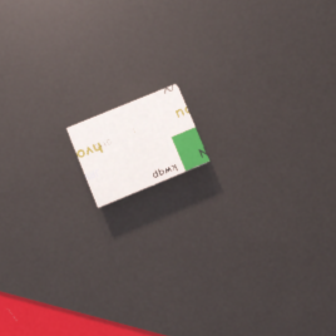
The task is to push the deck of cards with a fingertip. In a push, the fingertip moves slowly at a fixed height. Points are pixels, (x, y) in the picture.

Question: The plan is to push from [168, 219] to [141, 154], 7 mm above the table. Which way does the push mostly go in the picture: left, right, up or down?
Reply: up

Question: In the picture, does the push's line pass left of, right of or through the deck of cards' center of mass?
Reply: Through it

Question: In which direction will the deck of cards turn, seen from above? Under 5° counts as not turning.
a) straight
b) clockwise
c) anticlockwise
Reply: a
